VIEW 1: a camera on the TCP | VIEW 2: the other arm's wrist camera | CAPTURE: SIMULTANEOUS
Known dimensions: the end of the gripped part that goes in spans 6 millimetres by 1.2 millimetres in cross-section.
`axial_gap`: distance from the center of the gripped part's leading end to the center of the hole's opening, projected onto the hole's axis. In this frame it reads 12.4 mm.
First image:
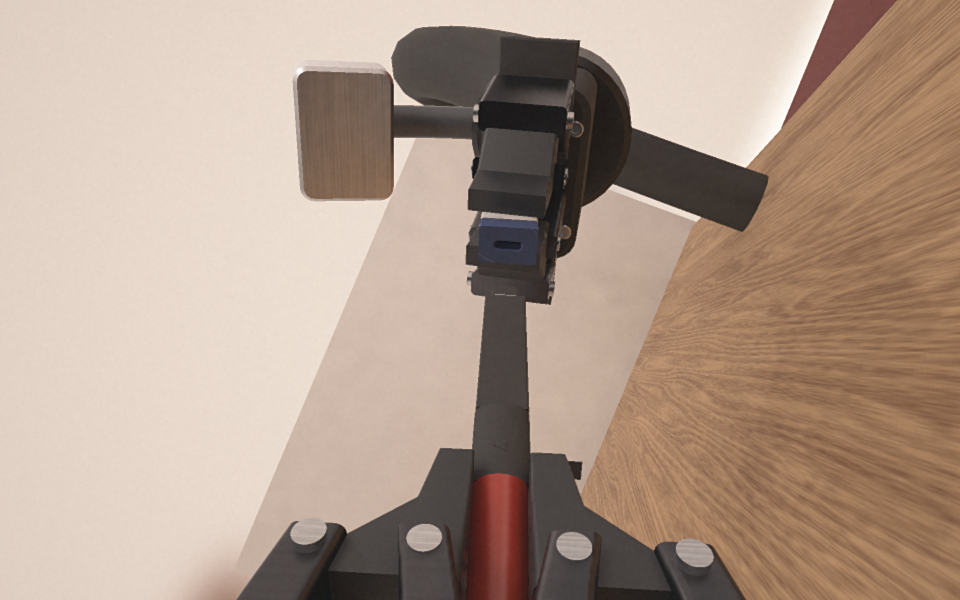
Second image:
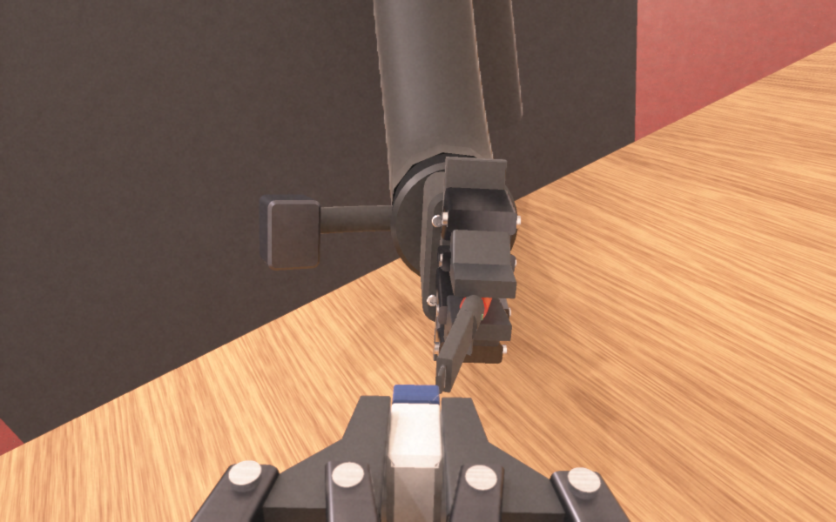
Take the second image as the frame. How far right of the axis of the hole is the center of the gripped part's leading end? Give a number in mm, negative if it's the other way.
5.3

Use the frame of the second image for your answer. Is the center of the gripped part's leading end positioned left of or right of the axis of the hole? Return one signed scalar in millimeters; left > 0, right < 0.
-5.3
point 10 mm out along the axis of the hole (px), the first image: (507, 262)
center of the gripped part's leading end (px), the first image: (505, 287)
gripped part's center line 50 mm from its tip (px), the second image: (472, 310)

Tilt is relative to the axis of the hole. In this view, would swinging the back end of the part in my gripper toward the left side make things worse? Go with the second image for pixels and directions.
No

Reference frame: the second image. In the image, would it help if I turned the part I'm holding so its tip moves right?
Yes
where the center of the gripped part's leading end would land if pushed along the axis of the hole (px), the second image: (441, 415)
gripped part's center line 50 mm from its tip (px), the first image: (500, 480)
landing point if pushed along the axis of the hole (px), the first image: (506, 265)
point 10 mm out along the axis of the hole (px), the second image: (416, 389)
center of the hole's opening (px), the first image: (507, 245)
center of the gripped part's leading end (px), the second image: (439, 384)

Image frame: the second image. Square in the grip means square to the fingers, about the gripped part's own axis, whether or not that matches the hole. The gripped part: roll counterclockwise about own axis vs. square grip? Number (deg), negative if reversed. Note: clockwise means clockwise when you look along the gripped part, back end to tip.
-1.1
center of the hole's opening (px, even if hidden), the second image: (415, 414)

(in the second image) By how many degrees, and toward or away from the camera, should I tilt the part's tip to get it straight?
1.8 degrees, away from the camera.
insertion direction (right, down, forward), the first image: [0.06, -0.45, 0.89]
